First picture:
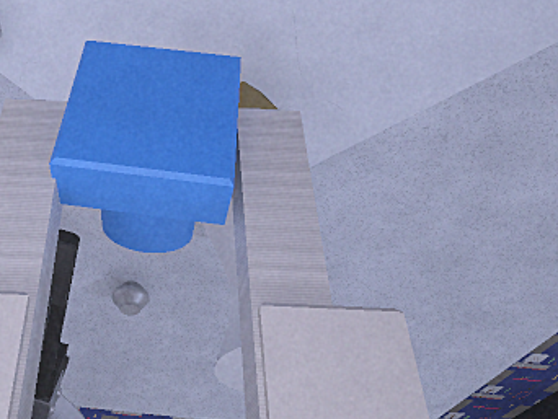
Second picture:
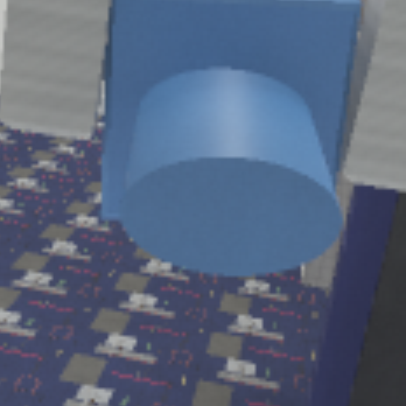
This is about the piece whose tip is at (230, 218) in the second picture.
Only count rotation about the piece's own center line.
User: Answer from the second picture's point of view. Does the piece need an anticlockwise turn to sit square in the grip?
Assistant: No

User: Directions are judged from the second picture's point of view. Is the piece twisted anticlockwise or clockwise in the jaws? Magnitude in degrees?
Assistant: 5.7° anticlockwise

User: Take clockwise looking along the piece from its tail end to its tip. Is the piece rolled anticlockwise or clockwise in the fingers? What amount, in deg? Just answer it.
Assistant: 5.7° clockwise

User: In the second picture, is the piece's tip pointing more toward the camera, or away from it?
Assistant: Toward
